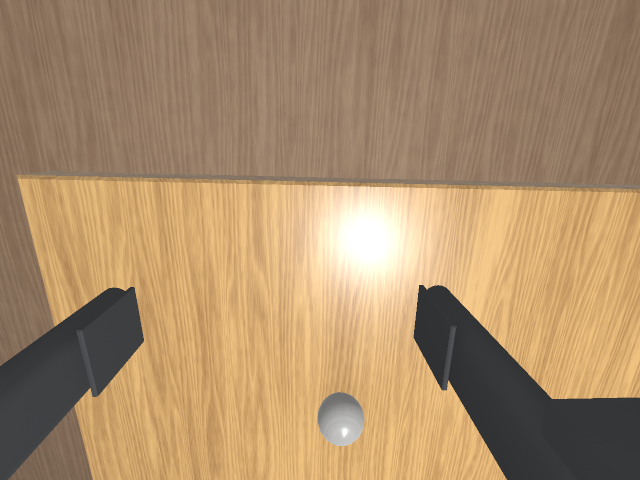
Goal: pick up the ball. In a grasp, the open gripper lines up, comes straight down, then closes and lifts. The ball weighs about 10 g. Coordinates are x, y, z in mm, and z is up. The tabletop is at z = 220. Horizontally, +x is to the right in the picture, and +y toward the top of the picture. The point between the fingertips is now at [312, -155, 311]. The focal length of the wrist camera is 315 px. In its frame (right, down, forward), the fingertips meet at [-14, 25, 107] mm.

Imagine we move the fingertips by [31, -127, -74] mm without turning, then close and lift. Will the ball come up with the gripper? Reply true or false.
true
